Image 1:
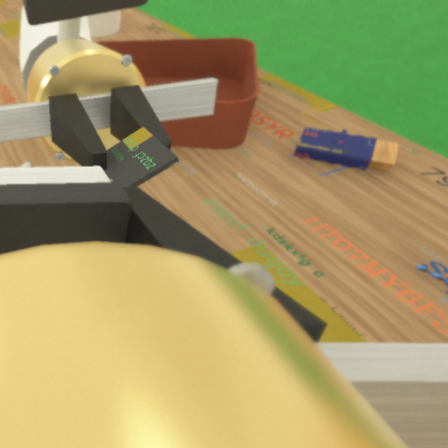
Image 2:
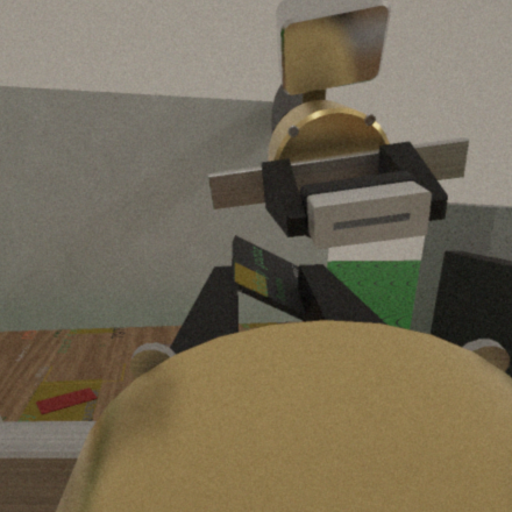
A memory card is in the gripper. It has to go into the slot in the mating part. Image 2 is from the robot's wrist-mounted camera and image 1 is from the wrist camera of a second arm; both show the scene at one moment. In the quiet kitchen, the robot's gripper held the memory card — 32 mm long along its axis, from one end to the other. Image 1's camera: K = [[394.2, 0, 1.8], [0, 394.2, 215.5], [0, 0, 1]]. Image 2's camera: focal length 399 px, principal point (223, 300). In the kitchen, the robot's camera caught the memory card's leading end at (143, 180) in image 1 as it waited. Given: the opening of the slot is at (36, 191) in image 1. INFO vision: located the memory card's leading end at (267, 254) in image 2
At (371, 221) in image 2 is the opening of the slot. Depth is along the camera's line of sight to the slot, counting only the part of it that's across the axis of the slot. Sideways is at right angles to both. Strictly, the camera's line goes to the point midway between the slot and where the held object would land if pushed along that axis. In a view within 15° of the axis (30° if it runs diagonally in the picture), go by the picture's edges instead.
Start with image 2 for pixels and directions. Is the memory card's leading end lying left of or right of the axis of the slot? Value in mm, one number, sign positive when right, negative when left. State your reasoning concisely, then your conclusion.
Leading end at (267, 254), slot at (371, 221)
Gap along the axis ≈ 11.1 mm
Pushed straight in, it lands at (265, 241)
Its miss has a component of 103.1 px left
Scale that way ≈ 3.13 px/mm
Offset = 103.1 / 3.13 = 32.9 mm
=> -32.9

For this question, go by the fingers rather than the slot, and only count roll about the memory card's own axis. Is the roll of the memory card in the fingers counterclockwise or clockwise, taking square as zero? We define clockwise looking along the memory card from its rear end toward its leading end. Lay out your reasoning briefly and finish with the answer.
Across its leading end, its midline runs from (233, 237) to (300, 270)
Square in the fingers, that would run from (229, 255) to (306, 253)
So it's rolled about 29° clockwise
=> Clockwise

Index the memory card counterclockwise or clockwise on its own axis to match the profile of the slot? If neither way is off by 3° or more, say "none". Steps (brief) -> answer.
Across its leading end, its midline runs from (233, 237) to (300, 270)
Matched to the slot, that would run from (229, 259) to (306, 249)
So it's rolled about 35° clockwise
=> Counterclockwise
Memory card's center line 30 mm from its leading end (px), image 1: (117, 148)
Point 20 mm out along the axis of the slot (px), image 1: (30, 166)
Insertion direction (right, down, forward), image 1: [0.02, 0.47, -0.88]
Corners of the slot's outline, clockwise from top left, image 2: (333, 222), (410, 212), (409, 220), (333, 230)
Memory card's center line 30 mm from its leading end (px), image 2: (276, 301)
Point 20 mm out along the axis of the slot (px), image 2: (392, 244)
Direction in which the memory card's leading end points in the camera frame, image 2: [0.03, -0.49, 0.87]
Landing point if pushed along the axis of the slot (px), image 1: (155, 195)

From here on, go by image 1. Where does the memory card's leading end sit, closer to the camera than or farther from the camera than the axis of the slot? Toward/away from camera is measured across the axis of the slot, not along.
Farther

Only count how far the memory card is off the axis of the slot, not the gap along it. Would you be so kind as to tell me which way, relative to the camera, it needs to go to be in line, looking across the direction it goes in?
Toward the camera

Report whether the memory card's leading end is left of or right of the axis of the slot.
Right

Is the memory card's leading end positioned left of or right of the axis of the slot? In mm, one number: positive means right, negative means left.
29.2
